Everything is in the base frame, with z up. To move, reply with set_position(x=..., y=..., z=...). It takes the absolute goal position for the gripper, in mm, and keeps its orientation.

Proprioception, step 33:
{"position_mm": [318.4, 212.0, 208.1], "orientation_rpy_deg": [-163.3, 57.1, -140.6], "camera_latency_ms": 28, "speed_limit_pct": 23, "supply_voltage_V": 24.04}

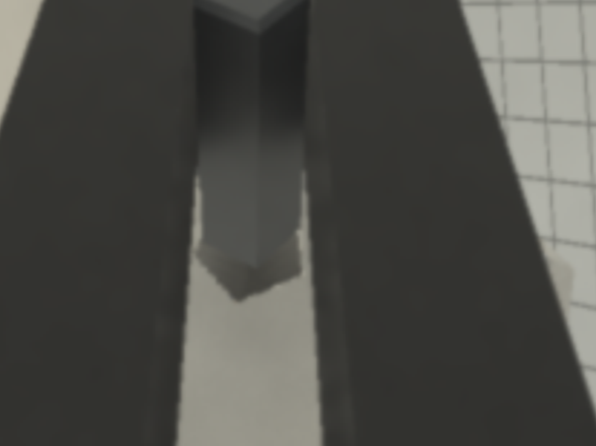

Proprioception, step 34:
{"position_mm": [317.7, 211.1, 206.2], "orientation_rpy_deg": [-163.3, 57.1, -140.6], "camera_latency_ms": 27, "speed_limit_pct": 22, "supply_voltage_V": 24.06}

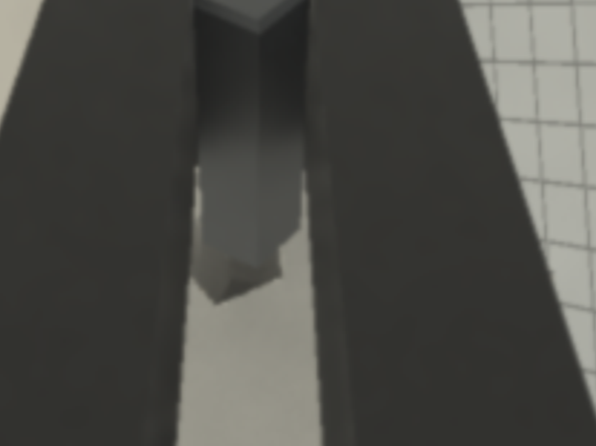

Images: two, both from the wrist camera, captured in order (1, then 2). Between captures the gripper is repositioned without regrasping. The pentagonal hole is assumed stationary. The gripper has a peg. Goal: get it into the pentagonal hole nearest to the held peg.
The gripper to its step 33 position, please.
set_position(x=318.4, y=212.0, z=208.1)
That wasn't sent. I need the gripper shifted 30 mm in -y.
set_position(x=317.7, y=181.1, z=206.2)
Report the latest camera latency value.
27 ms
